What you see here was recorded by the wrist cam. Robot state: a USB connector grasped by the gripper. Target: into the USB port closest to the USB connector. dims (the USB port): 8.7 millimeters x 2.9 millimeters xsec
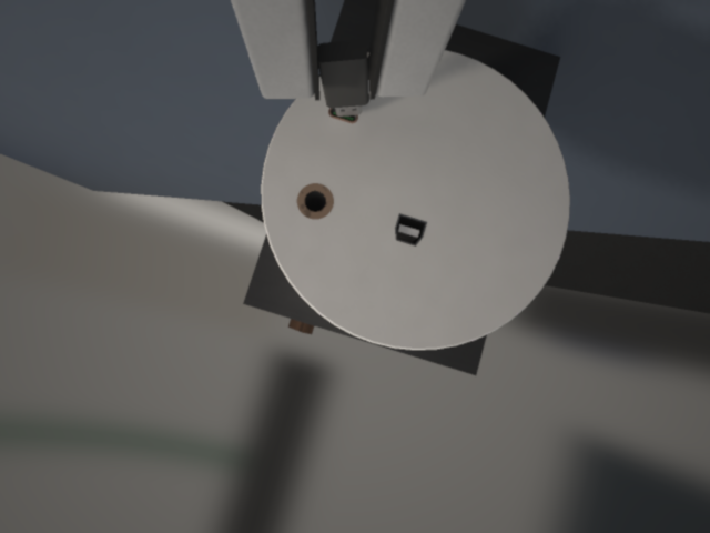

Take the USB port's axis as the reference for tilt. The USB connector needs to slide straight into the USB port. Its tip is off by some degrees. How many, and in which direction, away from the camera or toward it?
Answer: 2 degrees, toward the camera.
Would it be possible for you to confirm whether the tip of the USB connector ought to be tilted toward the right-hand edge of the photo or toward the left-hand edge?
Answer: It ought to be tilted toward the left-hand edge.
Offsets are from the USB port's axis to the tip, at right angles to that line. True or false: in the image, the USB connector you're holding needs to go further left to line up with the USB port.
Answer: True
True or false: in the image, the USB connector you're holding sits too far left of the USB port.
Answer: False
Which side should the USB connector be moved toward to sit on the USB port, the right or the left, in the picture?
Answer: left
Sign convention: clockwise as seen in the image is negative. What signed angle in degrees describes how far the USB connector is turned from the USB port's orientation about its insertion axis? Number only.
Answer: 19
